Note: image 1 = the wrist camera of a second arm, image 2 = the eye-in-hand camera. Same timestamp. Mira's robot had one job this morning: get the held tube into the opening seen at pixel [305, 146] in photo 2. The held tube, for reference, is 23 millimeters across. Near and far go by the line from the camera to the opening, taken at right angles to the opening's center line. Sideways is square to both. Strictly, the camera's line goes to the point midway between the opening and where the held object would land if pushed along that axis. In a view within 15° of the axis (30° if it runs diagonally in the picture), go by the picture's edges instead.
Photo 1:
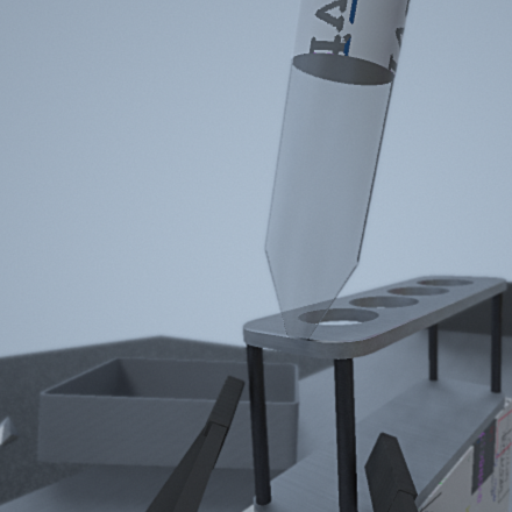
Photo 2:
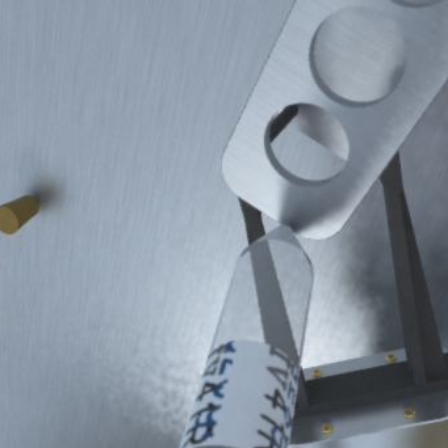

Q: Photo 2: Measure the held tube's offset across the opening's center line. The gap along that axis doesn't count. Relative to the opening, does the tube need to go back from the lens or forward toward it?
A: Forward toward the lens, 27.9 mm.

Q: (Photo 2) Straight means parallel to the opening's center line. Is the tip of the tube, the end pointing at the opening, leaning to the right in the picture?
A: No
